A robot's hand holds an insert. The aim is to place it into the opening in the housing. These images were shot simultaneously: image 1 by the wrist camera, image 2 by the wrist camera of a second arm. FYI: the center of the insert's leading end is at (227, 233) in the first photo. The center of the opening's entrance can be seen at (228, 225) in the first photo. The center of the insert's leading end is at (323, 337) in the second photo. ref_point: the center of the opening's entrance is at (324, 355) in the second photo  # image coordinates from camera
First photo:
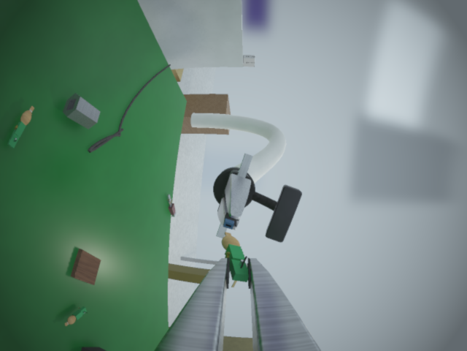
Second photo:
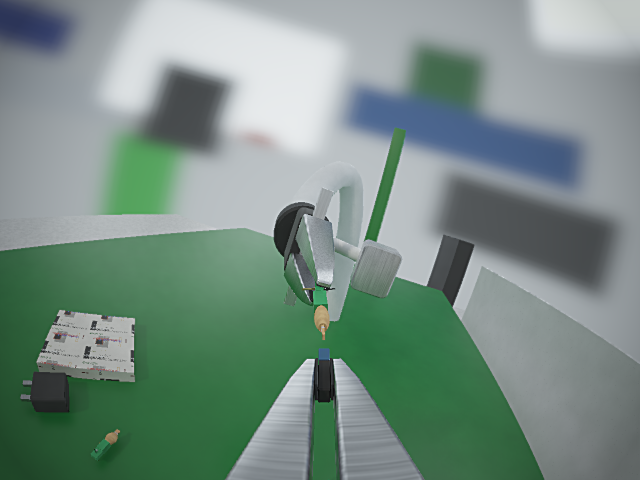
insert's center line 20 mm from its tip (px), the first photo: (232, 250)
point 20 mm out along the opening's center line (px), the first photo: (227, 236)
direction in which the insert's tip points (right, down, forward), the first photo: [-0.17, -0.24, 0.96]
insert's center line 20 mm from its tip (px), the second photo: (321, 309)
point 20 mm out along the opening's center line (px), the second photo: (323, 330)
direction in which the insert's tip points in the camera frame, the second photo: [0.05, 0.42, -0.90]
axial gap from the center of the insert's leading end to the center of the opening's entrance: 0.014 m
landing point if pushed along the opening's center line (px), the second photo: (323, 355)
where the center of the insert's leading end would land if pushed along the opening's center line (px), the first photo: (228, 225)

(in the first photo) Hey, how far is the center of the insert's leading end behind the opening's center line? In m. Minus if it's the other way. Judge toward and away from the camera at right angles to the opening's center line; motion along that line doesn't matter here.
0.000

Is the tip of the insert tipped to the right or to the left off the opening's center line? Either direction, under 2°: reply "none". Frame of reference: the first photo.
left

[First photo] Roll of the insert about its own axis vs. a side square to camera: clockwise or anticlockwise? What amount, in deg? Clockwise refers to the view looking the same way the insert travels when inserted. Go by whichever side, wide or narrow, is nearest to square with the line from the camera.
Hard to tell from this view: somewhere between 47° clockwise and 1° clockwise. I'd look again from closer, or from another side.

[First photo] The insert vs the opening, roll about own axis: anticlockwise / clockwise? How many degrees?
Can't tell exactly from this view: probably between 14° clockwise and 17° anticlockwise. I'd look again from closer, or from another side.

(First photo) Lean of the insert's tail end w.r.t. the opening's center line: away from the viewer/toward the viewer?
away

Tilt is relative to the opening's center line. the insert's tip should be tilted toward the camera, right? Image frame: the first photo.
no

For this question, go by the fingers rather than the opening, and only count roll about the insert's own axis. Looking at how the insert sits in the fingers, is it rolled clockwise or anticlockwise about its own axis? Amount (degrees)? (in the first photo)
Hard to tell from this view: somewhere between 30° clockwise and 1° anticlockwise. A closer look or another angle would help.
